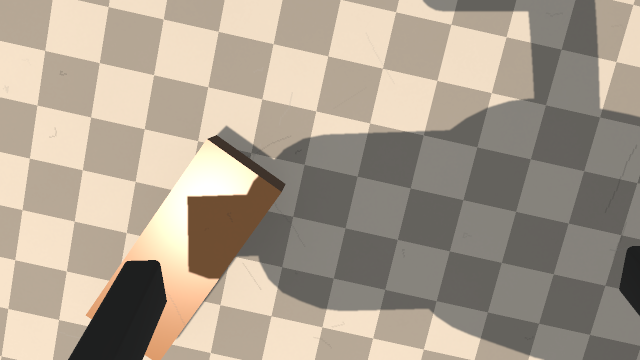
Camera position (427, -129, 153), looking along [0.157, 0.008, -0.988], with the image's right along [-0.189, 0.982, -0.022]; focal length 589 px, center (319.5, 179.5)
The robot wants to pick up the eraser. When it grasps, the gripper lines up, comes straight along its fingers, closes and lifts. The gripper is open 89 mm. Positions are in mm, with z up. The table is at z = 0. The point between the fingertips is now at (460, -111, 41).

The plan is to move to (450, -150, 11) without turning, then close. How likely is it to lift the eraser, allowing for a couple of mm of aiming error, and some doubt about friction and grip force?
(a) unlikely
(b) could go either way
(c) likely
b

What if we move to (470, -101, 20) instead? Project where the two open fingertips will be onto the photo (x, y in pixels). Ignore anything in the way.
(226, 301) and (608, 290)

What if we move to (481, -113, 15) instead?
(176, 323) and (539, 314)

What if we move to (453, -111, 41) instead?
(170, 244) and (629, 231)
